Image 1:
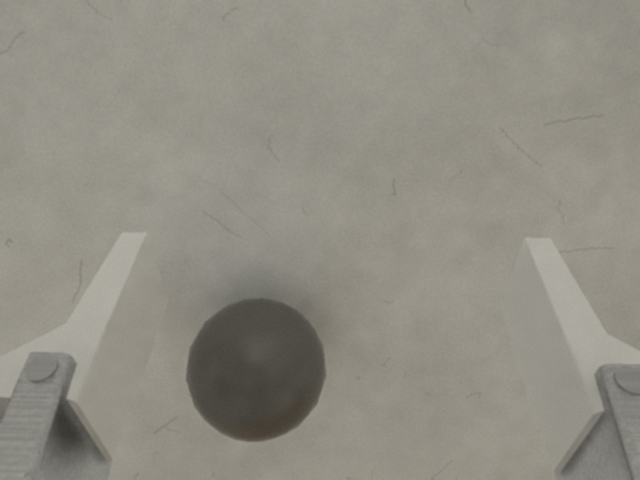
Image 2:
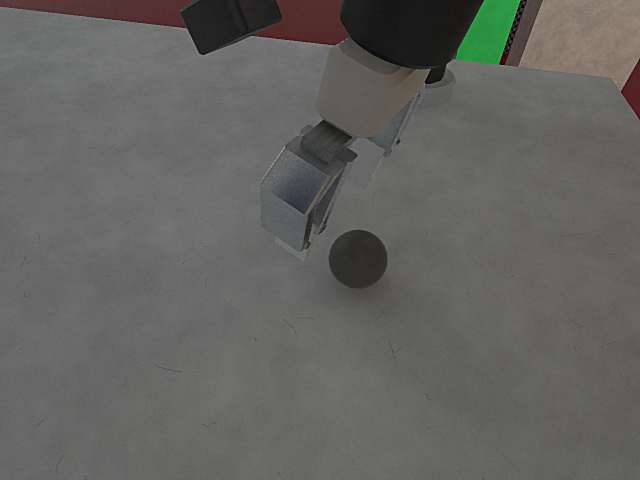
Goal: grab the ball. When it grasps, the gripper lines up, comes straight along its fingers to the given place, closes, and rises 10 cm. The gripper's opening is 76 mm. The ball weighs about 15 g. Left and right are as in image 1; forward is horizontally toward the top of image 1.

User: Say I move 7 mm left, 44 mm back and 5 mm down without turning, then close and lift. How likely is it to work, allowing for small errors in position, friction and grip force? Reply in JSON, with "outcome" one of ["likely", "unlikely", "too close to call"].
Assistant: {"outcome": "too close to call"}
